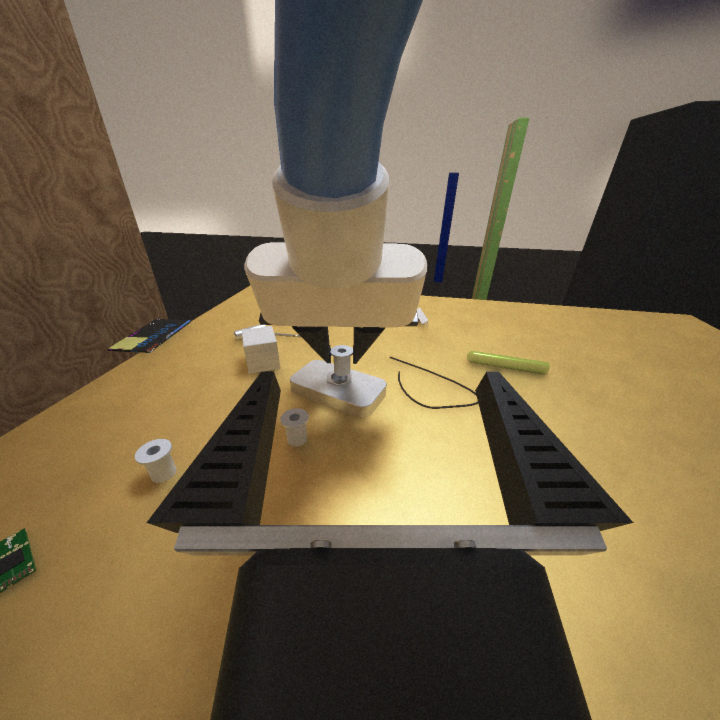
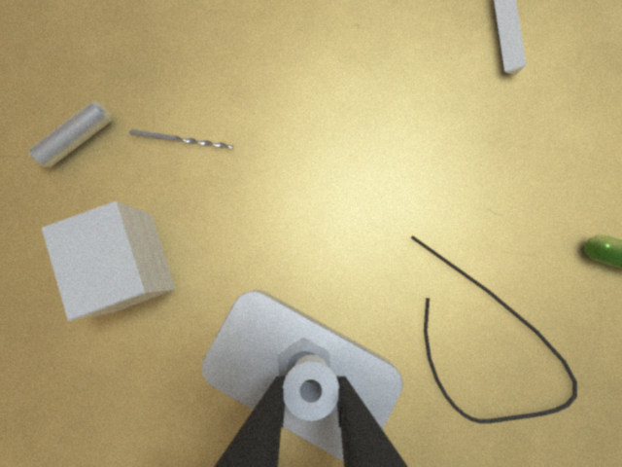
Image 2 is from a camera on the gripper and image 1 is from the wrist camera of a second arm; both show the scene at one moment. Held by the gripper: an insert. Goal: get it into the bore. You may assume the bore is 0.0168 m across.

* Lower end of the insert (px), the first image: (342, 371)
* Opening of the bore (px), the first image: (339, 376)
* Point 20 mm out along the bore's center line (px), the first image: (338, 359)
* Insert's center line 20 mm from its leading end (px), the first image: (341, 354)
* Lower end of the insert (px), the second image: (310, 373)
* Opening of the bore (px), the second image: (304, 369)
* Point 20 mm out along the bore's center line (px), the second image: (303, 382)
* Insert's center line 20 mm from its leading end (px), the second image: (310, 387)
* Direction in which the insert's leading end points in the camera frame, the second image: [0.00, 0.12, 0.99]
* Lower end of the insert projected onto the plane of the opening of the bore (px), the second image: (310, 369)
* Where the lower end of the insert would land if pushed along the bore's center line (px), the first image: (342, 376)
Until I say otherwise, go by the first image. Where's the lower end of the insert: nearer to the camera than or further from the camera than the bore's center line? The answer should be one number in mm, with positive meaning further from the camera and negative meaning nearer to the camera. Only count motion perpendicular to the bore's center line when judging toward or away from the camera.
0
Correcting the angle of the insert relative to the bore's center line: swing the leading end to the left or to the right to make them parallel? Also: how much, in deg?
0 degrees
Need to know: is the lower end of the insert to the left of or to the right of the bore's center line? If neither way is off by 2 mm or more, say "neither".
Right
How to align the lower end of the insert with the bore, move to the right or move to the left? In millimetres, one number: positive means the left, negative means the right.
3
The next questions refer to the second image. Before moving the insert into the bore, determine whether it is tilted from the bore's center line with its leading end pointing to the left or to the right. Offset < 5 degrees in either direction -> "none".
none
